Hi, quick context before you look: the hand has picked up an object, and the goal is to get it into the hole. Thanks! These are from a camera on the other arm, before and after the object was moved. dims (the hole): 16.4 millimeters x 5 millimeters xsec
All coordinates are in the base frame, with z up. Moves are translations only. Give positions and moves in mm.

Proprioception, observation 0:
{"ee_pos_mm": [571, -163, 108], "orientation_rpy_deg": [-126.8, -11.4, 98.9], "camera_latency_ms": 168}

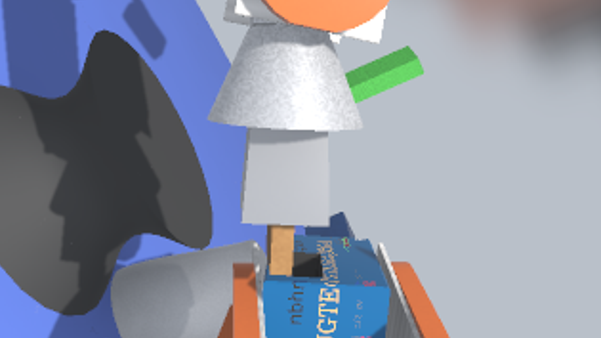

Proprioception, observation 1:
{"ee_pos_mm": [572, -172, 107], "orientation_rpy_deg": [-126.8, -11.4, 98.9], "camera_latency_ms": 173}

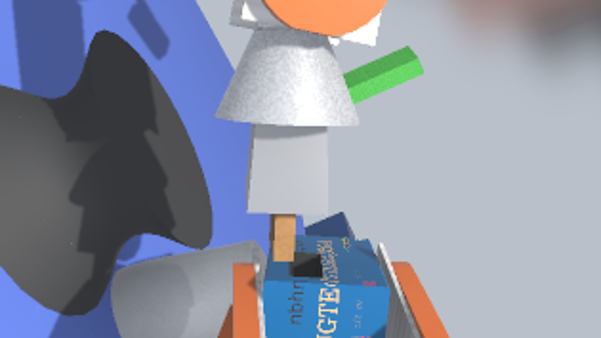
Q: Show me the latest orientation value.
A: [-126.8, -11.4, 98.9]
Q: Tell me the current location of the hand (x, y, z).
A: [572, -172, 107]
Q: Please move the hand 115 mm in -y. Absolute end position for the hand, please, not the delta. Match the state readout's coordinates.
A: [572, -287, 107]
